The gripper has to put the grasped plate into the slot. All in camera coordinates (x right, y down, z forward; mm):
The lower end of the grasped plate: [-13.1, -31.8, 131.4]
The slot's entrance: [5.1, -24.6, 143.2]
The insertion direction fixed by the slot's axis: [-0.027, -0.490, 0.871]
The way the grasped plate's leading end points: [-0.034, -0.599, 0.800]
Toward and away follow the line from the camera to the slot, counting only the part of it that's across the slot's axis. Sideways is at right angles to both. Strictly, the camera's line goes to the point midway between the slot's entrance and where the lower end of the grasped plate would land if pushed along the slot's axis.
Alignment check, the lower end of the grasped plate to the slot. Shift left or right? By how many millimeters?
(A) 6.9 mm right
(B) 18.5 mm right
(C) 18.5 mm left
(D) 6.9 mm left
B
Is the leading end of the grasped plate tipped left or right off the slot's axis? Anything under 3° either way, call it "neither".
neither
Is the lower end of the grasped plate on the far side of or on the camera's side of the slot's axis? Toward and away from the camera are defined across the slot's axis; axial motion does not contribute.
camera's side
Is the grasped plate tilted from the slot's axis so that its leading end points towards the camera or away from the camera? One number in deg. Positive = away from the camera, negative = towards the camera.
-7
